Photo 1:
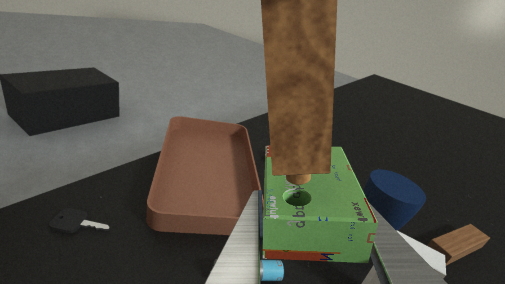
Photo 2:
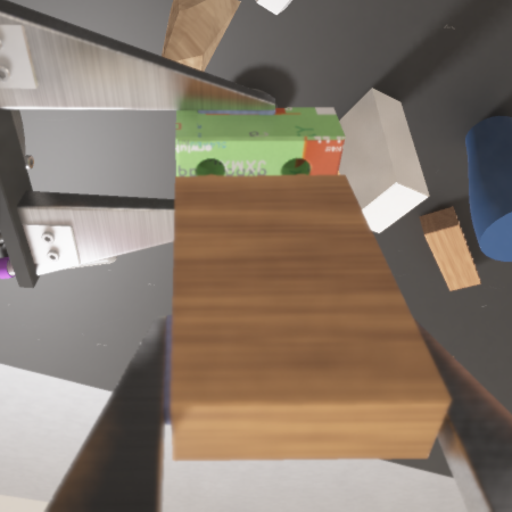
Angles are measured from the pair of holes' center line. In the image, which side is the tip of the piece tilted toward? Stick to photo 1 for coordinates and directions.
Right
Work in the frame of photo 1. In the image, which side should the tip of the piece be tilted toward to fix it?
Left
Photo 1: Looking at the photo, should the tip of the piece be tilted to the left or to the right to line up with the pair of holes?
To the left.
